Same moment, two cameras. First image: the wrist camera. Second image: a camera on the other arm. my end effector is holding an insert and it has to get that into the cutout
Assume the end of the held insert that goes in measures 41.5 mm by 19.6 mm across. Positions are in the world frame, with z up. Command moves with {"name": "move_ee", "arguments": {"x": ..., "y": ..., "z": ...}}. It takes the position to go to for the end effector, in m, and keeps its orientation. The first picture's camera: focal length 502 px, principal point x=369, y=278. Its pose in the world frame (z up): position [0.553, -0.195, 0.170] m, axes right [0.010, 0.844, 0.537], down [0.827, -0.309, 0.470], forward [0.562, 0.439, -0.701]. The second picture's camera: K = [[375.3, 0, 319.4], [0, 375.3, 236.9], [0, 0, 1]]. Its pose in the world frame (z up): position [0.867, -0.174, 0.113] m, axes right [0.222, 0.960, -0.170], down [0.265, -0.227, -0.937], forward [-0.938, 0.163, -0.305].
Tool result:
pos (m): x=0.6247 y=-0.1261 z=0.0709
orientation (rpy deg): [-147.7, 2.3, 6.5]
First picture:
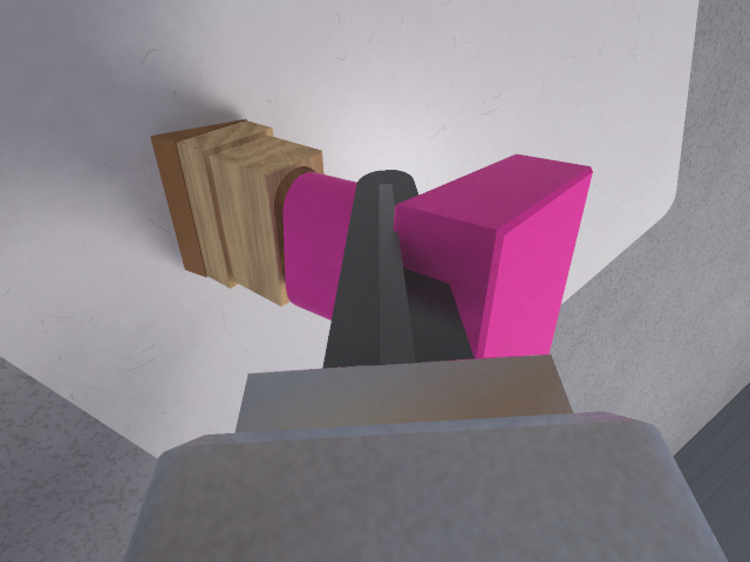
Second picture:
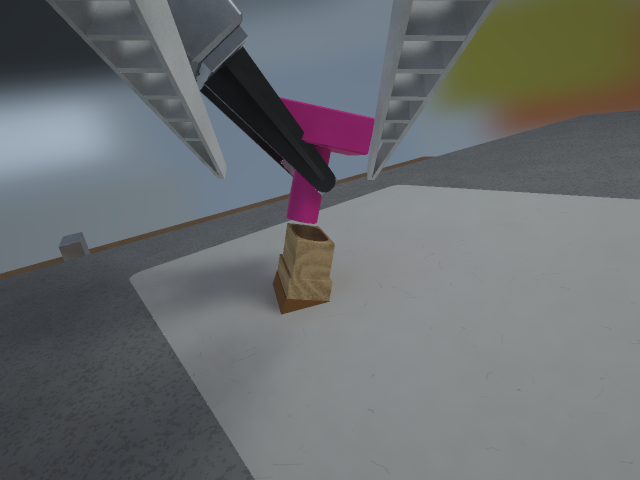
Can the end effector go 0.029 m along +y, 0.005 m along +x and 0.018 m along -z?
{"name": "move_ee", "arguments": {"x": 0.6297, "y": -0.0971, "z": 0.0529}}

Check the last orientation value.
[-147.7, 2.3, 6.5]
